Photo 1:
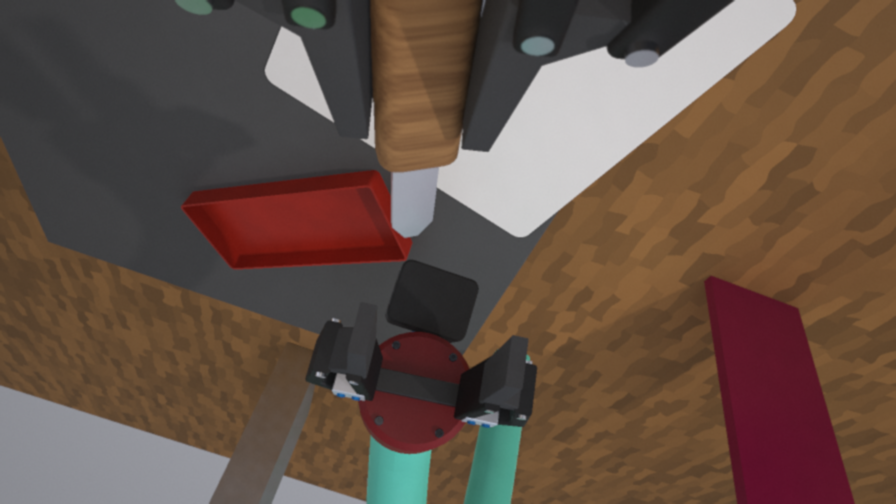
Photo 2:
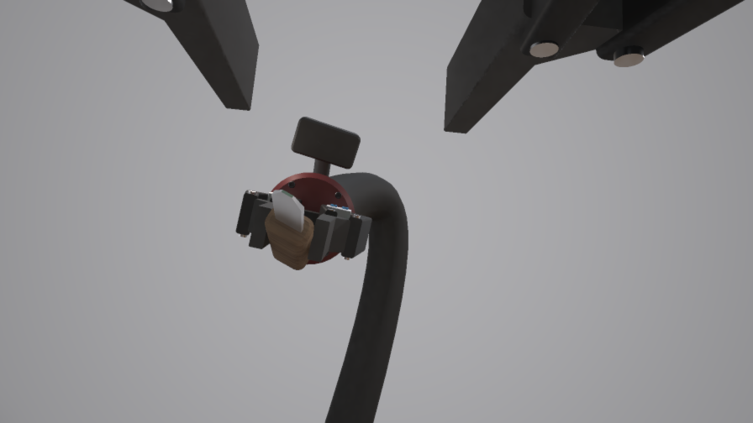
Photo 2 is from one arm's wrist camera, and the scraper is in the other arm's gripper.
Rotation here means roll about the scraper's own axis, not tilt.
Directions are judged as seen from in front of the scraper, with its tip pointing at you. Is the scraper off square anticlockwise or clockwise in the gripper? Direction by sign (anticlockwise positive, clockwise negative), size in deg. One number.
-17
